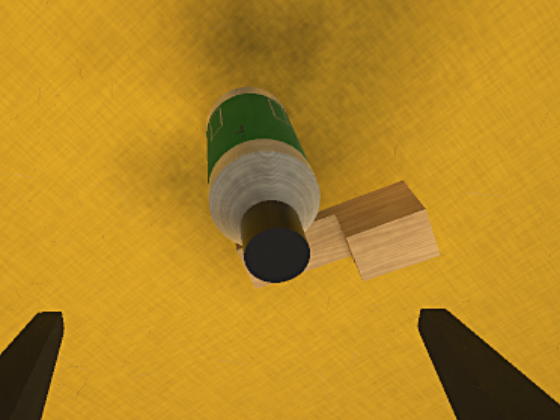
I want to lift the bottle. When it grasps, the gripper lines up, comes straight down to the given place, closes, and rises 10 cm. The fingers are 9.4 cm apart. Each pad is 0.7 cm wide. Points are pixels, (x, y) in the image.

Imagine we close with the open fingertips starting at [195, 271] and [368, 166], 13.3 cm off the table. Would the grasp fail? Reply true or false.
false
